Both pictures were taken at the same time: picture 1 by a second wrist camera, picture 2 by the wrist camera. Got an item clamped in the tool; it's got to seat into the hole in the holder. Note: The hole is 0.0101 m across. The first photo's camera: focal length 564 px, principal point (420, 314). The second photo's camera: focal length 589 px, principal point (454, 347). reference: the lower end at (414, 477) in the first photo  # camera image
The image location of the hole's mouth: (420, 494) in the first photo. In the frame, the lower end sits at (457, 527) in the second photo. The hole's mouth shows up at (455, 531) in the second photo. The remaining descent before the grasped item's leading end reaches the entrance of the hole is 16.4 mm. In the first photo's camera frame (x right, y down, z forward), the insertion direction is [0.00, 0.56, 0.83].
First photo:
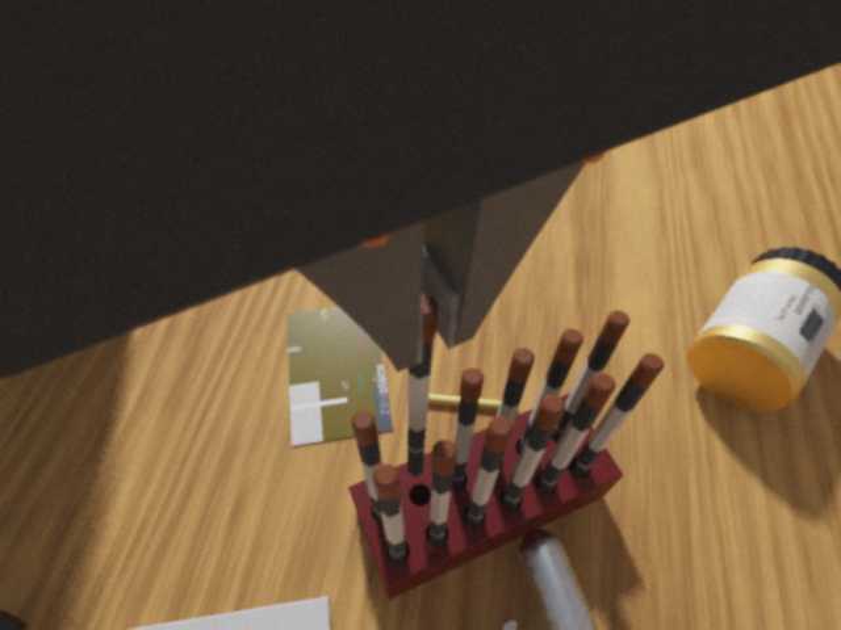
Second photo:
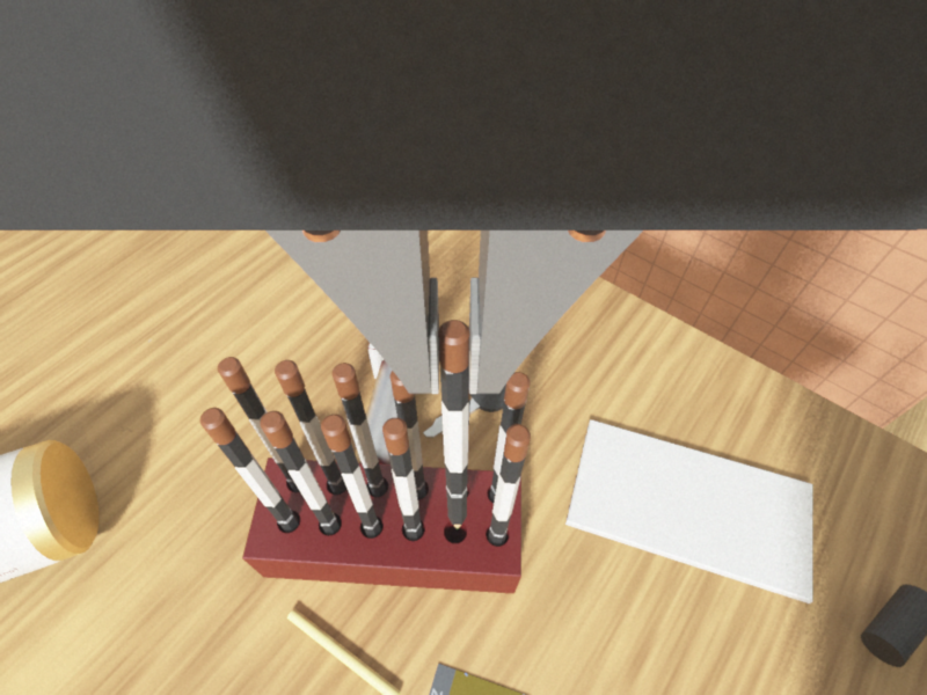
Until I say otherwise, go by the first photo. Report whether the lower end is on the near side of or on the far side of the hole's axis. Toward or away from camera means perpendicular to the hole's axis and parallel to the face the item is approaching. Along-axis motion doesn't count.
far side
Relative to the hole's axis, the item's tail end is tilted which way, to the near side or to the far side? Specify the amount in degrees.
near side, 1 deg
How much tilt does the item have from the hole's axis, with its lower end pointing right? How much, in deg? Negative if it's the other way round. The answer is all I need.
-1
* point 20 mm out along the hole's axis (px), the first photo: (420, 480)
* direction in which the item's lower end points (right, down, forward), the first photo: [-0.02, 0.54, 0.84]
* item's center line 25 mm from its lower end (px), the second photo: (457, 504)
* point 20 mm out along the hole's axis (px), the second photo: (455, 516)
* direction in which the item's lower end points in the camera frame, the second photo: [0.01, 0.58, 0.81]
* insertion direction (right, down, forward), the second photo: [0.00, 0.56, 0.83]
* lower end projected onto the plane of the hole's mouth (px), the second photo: (457, 539)
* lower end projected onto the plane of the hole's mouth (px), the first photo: (415, 489)
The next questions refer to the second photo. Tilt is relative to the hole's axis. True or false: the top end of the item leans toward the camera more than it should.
False
